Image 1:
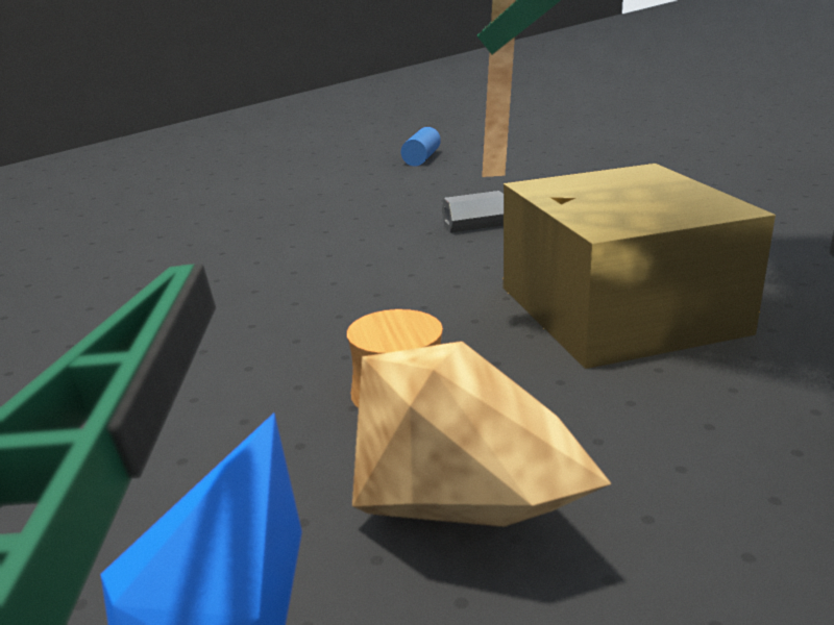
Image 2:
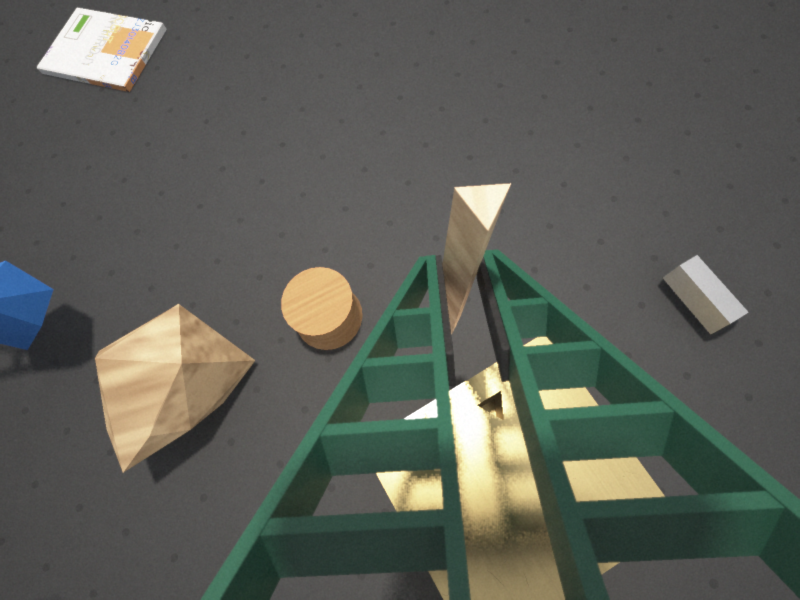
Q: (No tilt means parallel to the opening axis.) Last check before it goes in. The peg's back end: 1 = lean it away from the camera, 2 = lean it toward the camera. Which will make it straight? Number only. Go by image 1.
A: 2

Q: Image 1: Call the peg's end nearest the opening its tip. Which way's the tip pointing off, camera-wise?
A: Toward the camera.

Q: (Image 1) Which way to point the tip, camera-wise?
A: Away from the camera.

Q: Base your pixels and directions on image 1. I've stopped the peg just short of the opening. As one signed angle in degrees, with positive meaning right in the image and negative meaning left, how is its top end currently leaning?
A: 3.8°

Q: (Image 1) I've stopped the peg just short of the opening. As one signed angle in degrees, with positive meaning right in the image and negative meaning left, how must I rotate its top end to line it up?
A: -3.8°

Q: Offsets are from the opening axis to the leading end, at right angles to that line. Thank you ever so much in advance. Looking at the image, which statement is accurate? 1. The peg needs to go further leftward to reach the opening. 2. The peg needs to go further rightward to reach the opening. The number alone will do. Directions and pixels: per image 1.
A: 2

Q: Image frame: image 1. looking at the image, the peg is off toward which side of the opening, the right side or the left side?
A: the left side

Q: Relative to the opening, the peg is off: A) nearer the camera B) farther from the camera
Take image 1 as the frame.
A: A
